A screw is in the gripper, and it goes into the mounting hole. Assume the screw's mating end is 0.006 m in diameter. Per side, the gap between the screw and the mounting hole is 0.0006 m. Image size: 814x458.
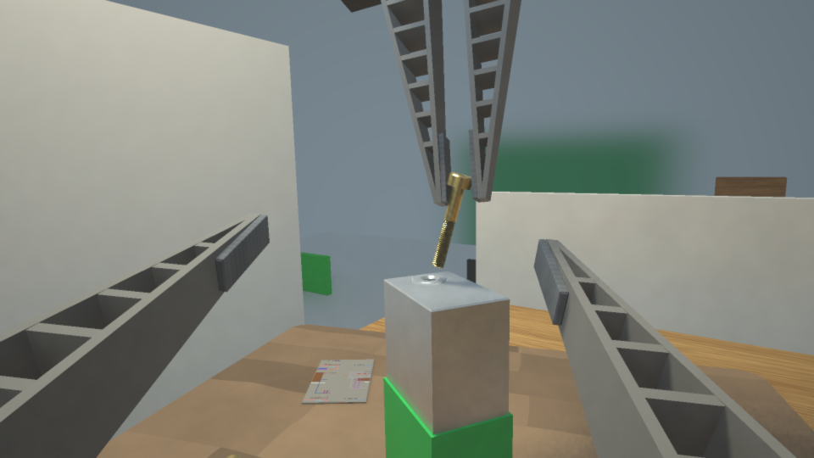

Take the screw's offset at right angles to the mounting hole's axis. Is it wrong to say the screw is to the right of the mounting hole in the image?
No
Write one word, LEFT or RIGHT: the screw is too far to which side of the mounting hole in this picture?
RIGHT
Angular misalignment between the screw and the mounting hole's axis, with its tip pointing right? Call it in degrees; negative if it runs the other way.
-15
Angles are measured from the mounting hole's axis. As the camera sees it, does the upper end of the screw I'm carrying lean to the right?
Yes
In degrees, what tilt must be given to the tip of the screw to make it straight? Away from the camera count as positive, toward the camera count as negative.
-5°
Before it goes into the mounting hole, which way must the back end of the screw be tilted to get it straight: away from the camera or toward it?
The back end must be tilted 5° away from the camera.
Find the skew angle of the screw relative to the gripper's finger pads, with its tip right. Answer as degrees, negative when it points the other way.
-22
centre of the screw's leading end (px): [437, 265]
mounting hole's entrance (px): [429, 278]
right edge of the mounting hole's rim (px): [436, 277]
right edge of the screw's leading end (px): [443, 267]
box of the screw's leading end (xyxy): [432, 263, 443, 268]
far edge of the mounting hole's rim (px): [429, 276]
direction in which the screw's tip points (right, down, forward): [-0.23, 0.94, 0.24]
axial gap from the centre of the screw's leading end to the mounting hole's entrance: 6.5 mm
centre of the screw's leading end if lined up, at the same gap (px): [429, 265]
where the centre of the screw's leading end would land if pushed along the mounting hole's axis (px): [438, 278]
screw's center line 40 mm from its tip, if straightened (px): [436, 183]
